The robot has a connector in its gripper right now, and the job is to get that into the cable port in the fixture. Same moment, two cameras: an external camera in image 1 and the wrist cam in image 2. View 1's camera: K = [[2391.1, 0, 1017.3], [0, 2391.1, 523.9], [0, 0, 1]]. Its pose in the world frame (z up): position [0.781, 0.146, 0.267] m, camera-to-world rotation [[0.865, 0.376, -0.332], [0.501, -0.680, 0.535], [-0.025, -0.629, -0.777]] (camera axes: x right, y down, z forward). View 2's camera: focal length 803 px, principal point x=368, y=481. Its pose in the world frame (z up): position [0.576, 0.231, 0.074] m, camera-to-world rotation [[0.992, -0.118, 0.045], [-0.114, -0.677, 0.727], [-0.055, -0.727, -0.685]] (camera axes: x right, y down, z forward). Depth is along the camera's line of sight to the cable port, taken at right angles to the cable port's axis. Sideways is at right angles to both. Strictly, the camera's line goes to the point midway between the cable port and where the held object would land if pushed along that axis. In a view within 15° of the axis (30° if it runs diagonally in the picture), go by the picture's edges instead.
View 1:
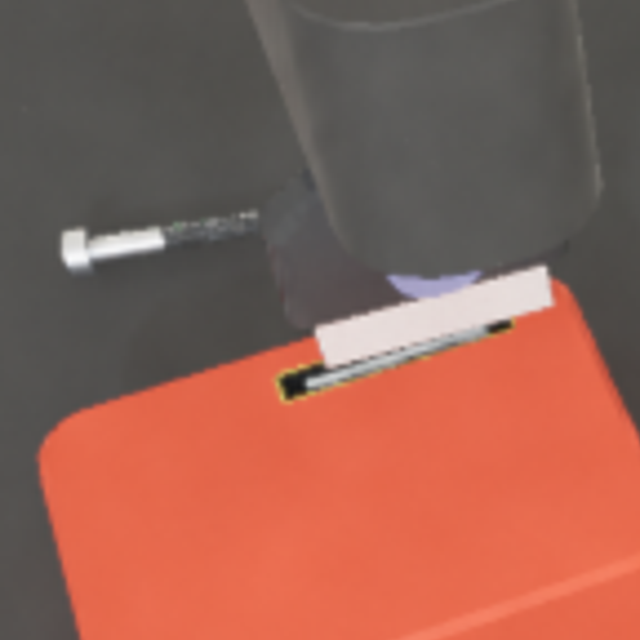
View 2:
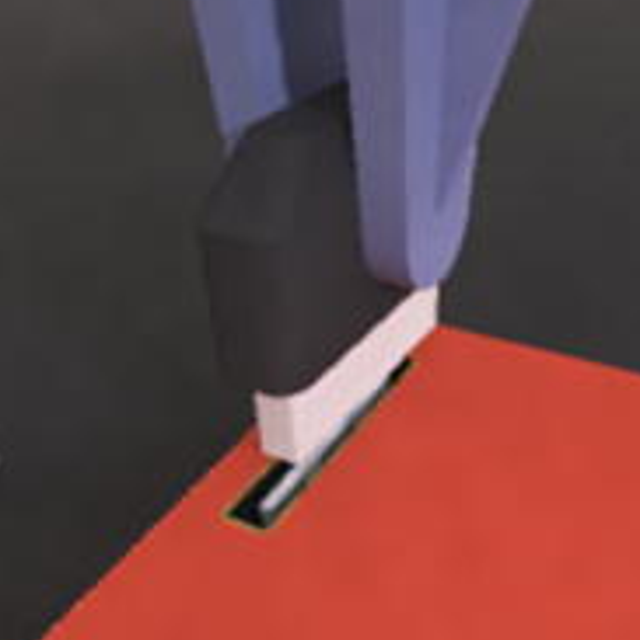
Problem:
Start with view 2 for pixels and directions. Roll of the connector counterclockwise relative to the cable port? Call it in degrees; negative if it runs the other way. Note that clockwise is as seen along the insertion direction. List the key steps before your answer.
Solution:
Across its leading end, its midline runs from x=341, y=377 to x=375, y=387
Matched to the cable port, that would run from x=341, y=377 to x=375, y=387
So it's rolled about 0°
Final answer: 0
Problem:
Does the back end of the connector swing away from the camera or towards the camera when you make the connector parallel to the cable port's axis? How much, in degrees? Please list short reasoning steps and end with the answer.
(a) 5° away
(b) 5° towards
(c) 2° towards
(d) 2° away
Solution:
If it were straight, the connector would be seen about 54° from end-on
It's seen about 56° from end-on
Its back end leans 56 - 54 = 2° away from the camera, so its leading end points towards the camera
Final answer: c
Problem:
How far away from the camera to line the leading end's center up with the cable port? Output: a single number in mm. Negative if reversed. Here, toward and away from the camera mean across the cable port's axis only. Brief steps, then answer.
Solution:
View 2: leading end at x=358, y=382, cable port at x=329, y=430
View 1: leading end at x=437, y=326, cable port at x=396, y=352
Let g be the gap along the axis, d the offset away from view 2's camera, and s the offset to the right in view 2
s ≈ 3.9 mm
In view 2 it looks 5.3 mm out along the axis: 0.77 g + 0.63 d - 0.02 s = 5.3
In view 1 it looks 6.8 mm across the axis (right is positive): 0.81 d + 0.59 s = 6.8
Solving: g = 2.4 mm, d = 5.6 mm
Final answer: -5.6
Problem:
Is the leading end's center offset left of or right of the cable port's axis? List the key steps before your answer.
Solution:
Leading end at x=358, y=382, cable port at x=329, y=430
Gap along the axis ≈ 2.4 mm
Pushed straight in, it lands at x=359, y=398
Its miss has a component of 32.6 px right
Scale that way ≈ 8.33 px/mm
Offset = 32.6 / 8.33 = 3.9 mm
Final answer: Right
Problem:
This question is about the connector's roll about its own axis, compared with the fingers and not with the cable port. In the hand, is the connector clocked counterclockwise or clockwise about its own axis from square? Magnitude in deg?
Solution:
0°
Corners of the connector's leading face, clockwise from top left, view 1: x=319, y=347, x=544, y=285, x=553, y=306, x=327, y=369
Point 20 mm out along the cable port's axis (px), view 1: x=363, y=253
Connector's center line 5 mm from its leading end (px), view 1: x=432, y=302
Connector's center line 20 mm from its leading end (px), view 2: x=352, y=222
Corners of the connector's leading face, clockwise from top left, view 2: x=261, y=453, x=404, y=317, x=436, y=325, x=298, y=466
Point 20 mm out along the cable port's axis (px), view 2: x=312, y=277
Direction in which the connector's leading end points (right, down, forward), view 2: [0.02, 0.76, 0.65]
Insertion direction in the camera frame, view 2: [0.05, 0.73, 0.68]
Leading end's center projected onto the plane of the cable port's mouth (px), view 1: x=441, y=338
